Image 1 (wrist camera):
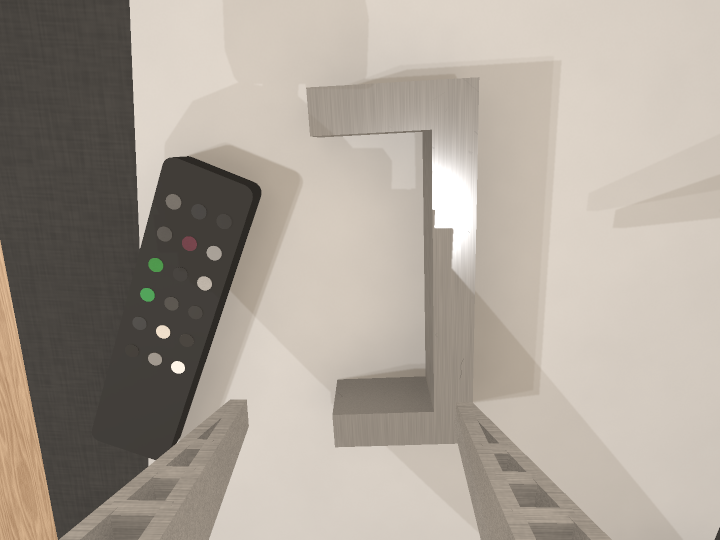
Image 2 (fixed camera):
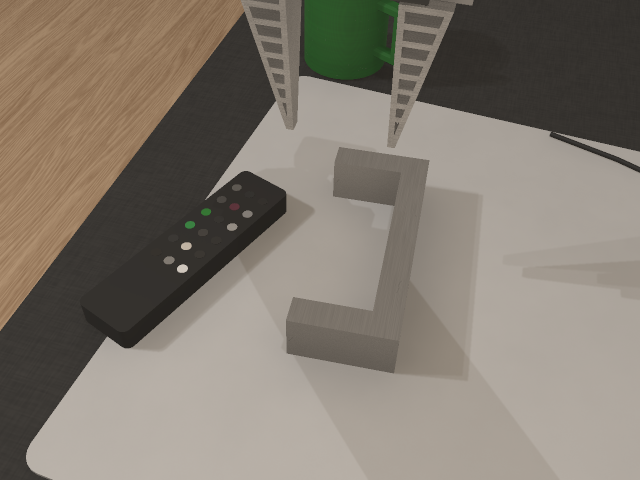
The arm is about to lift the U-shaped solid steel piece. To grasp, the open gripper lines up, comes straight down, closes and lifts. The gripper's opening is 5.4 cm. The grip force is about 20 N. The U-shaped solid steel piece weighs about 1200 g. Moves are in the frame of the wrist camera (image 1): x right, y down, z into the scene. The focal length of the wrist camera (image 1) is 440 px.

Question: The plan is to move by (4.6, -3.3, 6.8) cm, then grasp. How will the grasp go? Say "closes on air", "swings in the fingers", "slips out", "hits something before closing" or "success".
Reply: closes on air
